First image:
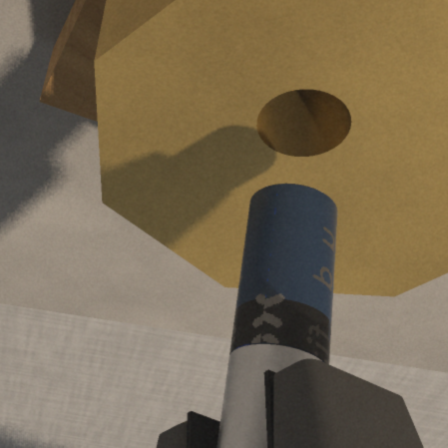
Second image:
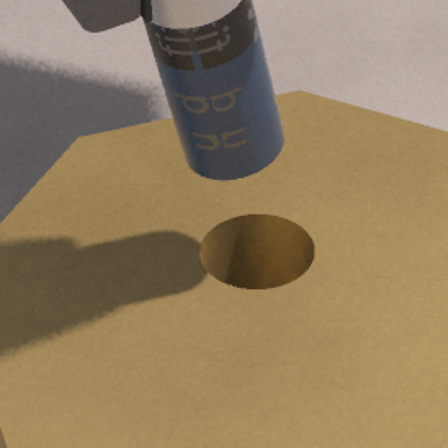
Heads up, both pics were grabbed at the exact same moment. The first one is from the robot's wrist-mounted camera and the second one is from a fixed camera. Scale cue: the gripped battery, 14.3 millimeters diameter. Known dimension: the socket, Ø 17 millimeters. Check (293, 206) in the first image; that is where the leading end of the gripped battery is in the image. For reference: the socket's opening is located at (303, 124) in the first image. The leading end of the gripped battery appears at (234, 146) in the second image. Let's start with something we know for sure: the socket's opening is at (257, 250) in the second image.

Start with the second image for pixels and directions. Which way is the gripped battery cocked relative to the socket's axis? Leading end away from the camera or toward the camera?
Away
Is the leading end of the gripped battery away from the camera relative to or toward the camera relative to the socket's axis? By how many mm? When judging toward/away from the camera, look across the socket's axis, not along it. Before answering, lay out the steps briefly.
The second image: leading end at (234, 146), socket at (257, 250)
The first image: leading end at (293, 206), socket at (303, 124)
Let g be the gap along the axis, d the offset away from the second image's camera, and s the offset to the right in the second image
s ≈ -2.8 mm
In the second image it looks 14.6 mm out along the axis: 0.76 g + 0.65 d = 14.6
In the first image it looks 13.3 mm out along the axis: 0.7 g - 0.69 d - 0.21 s = 13.3
Solving: g = 18.7 mm, d = 0.6 mm
So: Away, 0.6 mm
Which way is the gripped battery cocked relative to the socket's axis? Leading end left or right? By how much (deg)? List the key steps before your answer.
Leading end at (234, 146)
20 mm back along its center line: (204, 34)
If it were straight, that would be at (230, 23)
The difference has a component of 26.8 px left
At about 7.63 px/mm, that's 26.8 / 7.63 = 3.5 mm
Its rear end leans asin(3.5 / 20) = 10° that way, so its leading end points right
So: Right, 10°
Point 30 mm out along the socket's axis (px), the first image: (316, 260)
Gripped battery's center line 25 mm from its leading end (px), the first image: (279, 353)
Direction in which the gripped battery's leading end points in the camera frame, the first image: [0.17, -0.74, 0.65]
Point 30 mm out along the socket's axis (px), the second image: (253, 80)
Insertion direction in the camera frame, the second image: [0.01, 0.69, 0.72]
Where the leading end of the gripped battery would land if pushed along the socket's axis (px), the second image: (237, 248)
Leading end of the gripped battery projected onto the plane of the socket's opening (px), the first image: (287, 126)
